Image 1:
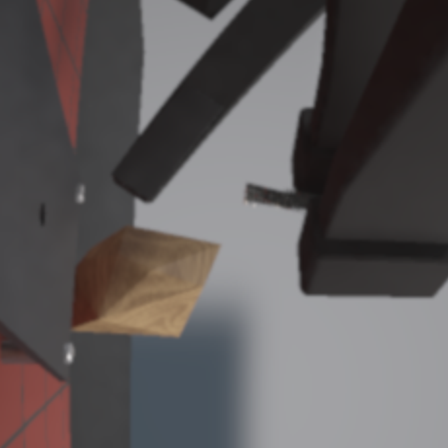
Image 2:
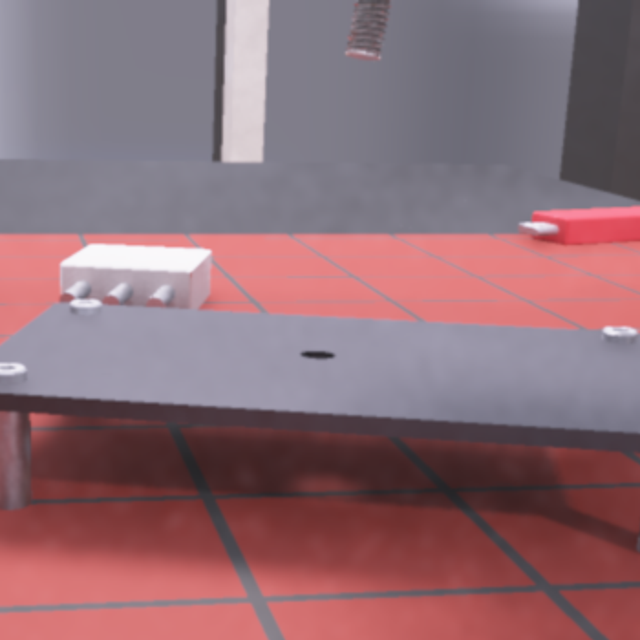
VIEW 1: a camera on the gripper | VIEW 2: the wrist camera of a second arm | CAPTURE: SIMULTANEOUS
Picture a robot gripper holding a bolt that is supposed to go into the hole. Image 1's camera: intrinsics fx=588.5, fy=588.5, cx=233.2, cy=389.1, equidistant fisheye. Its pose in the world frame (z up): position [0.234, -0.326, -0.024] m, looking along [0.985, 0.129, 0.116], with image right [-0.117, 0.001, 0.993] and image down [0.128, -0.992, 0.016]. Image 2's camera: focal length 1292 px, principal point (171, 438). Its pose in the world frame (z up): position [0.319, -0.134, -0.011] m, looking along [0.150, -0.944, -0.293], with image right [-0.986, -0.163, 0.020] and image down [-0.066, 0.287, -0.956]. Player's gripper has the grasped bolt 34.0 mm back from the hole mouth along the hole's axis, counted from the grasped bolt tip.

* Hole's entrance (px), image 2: (318, 354)
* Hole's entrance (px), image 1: (42, 214)
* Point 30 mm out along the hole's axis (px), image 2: (332, 93)

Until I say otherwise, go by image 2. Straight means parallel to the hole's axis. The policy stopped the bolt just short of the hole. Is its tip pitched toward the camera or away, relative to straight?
Its tip is pitched toward the camera.

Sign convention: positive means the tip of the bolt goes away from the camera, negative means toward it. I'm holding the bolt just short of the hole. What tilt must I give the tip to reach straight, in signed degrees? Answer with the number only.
9
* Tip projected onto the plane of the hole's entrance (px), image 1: (41, 189)

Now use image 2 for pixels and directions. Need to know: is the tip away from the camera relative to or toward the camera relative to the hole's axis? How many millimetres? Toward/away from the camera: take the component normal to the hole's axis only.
Toward, 3 mm

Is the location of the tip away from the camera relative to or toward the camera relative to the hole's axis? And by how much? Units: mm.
Toward, 3 mm
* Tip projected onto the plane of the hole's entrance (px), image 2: (344, 362)

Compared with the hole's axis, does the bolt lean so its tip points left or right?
Left

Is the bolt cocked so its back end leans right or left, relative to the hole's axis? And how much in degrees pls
Right, 8°
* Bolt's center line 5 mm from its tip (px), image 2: (371, 9)
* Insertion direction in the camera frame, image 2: [-0.02, 0.96, 0.29]
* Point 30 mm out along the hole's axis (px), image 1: (218, 216)
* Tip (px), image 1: (245, 193)
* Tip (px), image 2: (362, 57)
